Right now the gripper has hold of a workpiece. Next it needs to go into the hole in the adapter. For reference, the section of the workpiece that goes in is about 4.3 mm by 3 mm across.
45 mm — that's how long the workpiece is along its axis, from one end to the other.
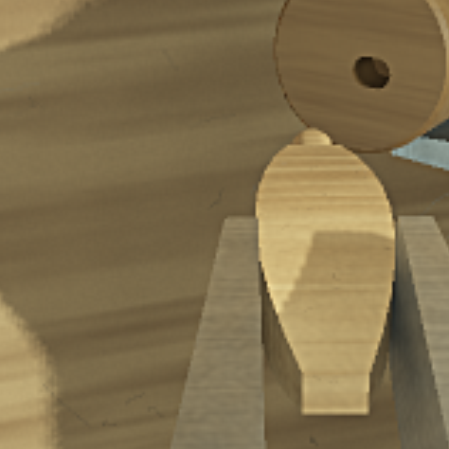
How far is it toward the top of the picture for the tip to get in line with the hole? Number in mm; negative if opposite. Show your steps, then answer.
Tip at (310, 134), hole at (371, 72)
Gap along the axis ≈ 17.0 mm
Pushed straight in, it lands at (372, 100)
Its miss has a component of 25.8 px toward the bottom of the picture
Scale that way ≈ 8.44 px/mm
Offset = 25.8 / 8.44 = 3.1 mm
Answer: 3.1
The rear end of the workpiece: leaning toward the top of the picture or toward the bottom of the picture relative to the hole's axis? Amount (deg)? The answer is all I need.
Down, 25 degrees
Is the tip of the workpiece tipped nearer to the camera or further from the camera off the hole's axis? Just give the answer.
Further
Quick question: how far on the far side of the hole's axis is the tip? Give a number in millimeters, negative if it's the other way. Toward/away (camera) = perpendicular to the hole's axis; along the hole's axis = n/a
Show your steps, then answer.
Tip at (310, 134), hole at (371, 72)
Gap along the axis ≈ 17.0 mm
Pushed straight in, it lands at (372, 100)
Its miss has a component of 10.6 px further from the camera
Scale that way ≈ 7.57 px/mm
Offset = 10.6 / 7.57 = 1.4 mm
Answer: 1.4
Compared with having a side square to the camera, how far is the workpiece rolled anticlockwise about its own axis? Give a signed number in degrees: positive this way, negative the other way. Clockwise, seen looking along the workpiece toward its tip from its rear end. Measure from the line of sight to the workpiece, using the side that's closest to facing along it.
-6
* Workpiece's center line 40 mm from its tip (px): (331, 353)
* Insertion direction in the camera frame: [0.47, -0.36, 0.80]
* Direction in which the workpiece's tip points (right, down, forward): [-0.02, -0.60, 0.80]
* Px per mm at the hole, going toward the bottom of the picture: 8.5
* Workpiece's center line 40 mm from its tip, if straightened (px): (102, 244)
